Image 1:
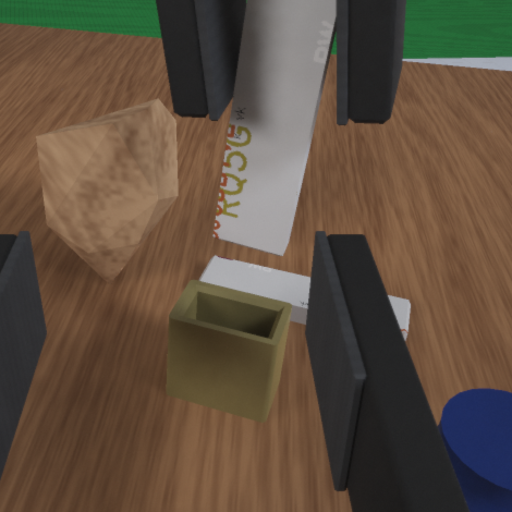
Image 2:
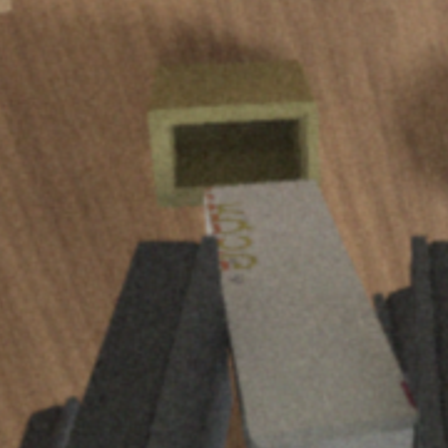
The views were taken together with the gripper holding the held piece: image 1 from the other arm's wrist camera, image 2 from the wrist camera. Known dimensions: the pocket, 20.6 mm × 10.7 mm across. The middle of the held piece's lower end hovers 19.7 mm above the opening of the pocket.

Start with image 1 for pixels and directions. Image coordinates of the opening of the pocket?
(231, 310)
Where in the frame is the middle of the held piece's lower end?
(250, 242)
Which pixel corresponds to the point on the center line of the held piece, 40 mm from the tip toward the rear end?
(283, 64)
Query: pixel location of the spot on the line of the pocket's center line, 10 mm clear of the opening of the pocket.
(235, 276)
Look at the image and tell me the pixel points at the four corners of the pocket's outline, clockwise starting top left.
(198, 287), (279, 307), (268, 335), (183, 313)
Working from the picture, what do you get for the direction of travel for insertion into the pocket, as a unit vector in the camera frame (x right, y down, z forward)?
[-0.06, 0.83, 0.56]
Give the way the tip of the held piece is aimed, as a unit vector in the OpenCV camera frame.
[-0.12, 0.81, 0.57]
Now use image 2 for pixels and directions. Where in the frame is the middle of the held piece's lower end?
(260, 201)
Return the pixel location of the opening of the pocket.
(236, 155)
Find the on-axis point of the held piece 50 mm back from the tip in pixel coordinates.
(316, 386)
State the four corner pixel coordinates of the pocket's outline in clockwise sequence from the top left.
(167, 126), (300, 119), (302, 183), (173, 191)
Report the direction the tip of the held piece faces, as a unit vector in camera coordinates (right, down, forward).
[-0.21, -0.44, 0.88]
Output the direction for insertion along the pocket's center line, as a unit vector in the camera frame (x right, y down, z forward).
[-0.15, -0.44, 0.89]
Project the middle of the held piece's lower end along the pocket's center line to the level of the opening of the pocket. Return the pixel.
(253, 154)
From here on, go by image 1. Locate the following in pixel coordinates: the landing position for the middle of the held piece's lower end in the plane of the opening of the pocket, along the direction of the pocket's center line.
(242, 312)
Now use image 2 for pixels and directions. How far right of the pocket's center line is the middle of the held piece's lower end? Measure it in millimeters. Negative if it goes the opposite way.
2.6
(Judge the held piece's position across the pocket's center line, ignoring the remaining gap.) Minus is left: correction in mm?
-2.6 mm
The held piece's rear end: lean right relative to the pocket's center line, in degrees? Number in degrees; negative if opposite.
3
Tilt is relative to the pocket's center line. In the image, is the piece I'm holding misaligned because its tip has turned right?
No
